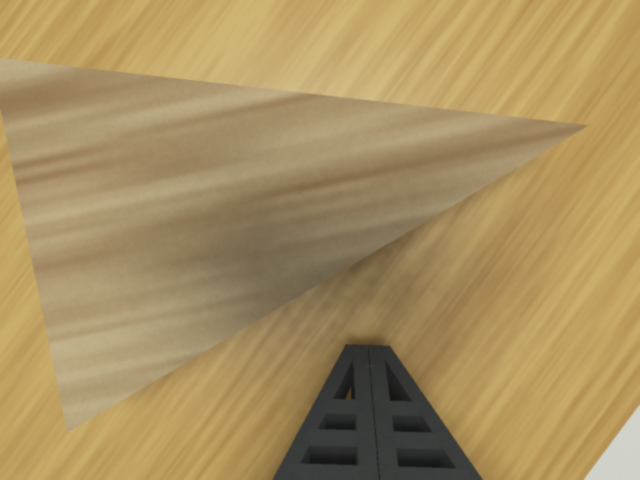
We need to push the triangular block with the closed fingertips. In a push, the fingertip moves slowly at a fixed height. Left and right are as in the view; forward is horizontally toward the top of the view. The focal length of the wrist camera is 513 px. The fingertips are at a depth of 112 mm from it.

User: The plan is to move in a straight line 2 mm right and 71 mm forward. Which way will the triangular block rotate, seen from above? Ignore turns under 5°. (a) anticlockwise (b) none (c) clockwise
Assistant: a
